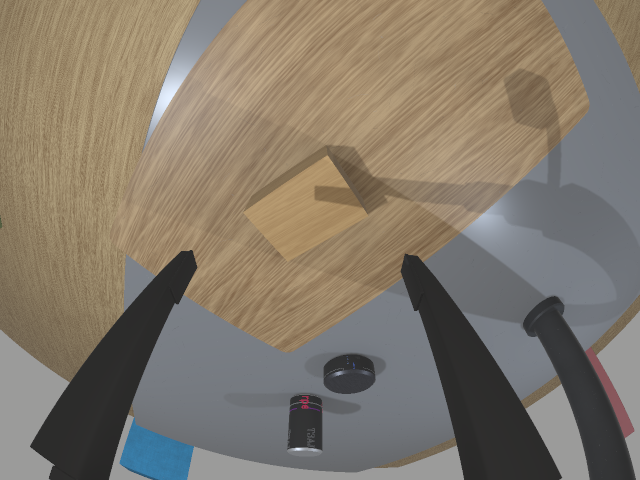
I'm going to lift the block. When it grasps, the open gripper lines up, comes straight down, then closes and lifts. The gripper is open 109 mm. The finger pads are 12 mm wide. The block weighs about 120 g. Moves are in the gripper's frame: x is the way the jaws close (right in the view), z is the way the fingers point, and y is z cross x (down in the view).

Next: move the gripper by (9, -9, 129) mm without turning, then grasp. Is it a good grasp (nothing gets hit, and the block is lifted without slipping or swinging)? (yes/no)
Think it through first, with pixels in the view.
Open fingertips: (257, 166) and (376, 168)
Their height above the table: 6 mm
Way in: clear.
The fingers overlap it by 30 mm from their tips.
They meet a corner or a slope.
That's too steep for friction to hold.
Answer: no

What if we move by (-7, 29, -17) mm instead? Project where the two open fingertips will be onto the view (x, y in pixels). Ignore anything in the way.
(187, 318) and (385, 325)

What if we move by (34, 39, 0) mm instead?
(263, 312) and (439, 310)

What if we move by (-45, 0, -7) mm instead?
(125, 262) and (314, 270)

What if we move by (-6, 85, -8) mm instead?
(216, 359) and (369, 365)
